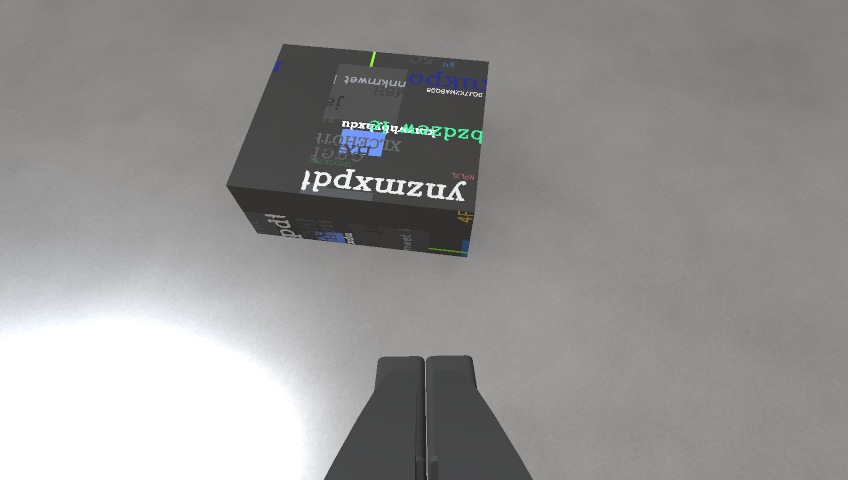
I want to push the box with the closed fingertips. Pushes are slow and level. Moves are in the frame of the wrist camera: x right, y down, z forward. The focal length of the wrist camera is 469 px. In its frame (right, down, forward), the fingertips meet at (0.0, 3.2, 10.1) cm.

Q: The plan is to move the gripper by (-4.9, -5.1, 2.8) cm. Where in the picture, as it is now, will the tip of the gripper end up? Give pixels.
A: (245, 169)

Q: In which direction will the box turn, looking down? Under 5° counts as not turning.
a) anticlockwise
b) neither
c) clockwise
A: c

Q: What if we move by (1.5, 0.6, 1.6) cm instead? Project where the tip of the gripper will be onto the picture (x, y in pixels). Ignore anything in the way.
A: (487, 390)
